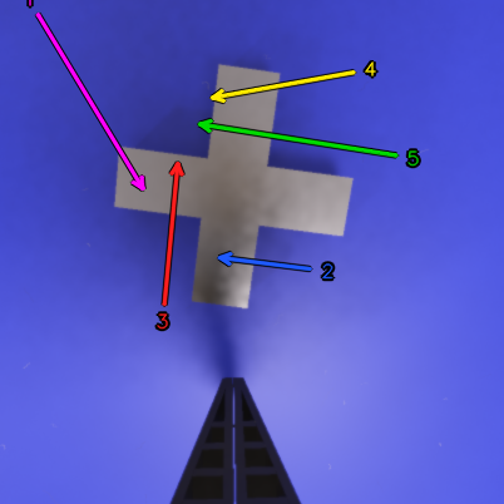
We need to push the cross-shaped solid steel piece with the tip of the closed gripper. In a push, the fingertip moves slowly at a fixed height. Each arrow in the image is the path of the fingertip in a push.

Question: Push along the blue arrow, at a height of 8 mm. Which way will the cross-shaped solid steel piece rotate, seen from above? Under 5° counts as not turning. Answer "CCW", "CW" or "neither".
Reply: CW
